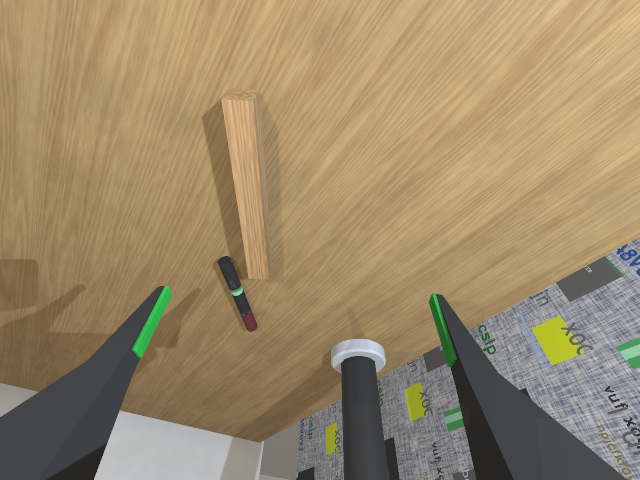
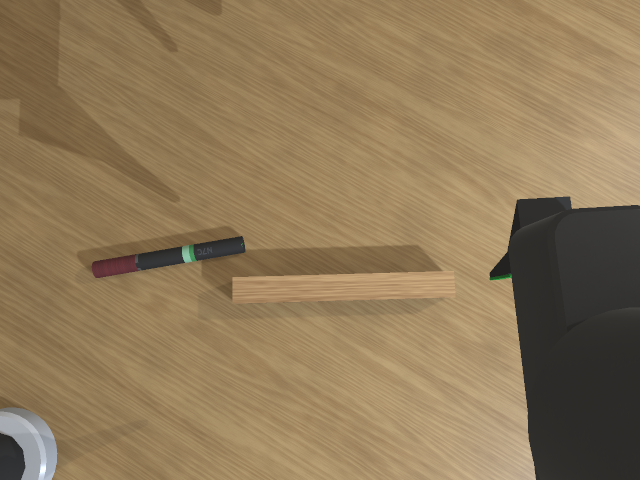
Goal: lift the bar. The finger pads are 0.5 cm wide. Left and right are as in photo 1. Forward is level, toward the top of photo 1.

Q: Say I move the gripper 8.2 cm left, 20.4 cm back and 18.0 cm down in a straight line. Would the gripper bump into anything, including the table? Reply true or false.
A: false
